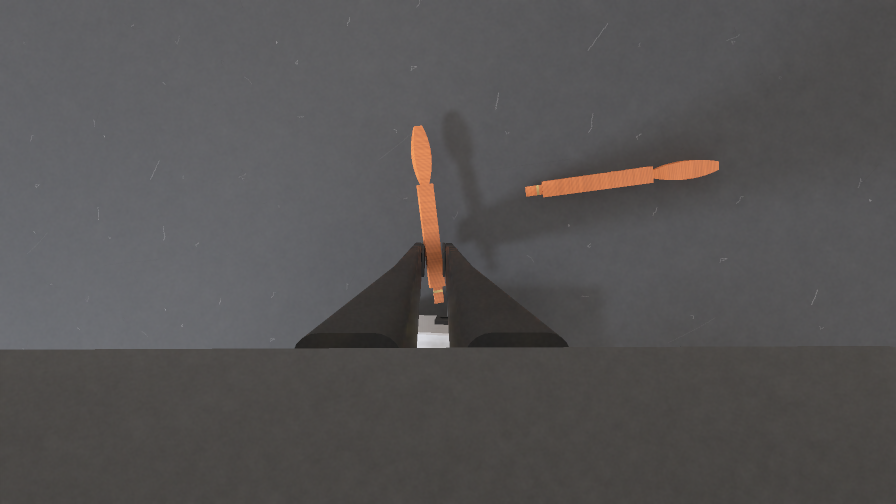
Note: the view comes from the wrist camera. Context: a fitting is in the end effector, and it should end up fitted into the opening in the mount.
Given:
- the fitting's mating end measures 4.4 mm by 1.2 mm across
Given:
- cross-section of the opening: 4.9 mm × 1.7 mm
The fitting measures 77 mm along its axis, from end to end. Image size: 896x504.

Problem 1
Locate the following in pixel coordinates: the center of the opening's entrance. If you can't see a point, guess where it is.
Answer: (444, 317)
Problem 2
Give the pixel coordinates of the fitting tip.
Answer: (439, 302)
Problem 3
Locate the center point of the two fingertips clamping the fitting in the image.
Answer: (433, 253)
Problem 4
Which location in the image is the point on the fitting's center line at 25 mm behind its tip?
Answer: (432, 247)
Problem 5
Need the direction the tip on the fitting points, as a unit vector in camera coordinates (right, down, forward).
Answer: [0.12, 0.99, 0.08]
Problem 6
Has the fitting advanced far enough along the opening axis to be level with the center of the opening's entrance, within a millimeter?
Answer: no
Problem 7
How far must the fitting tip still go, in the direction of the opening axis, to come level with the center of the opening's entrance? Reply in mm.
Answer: 7.9 mm
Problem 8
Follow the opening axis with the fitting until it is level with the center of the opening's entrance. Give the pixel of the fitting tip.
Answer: (439, 319)
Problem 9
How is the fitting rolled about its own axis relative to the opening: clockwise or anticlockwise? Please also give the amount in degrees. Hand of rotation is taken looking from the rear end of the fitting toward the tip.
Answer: Unclear from this view: somewhere between 8.0° clockwise and 40.0° anticlockwise. I'd look again from closer, or from another side.
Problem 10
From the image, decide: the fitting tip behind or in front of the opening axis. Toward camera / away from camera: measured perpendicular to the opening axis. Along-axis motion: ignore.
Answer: in front
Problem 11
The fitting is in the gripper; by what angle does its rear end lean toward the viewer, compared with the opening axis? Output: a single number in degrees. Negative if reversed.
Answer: -7.6
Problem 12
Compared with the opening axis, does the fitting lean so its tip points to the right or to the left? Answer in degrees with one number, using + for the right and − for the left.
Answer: 5.0
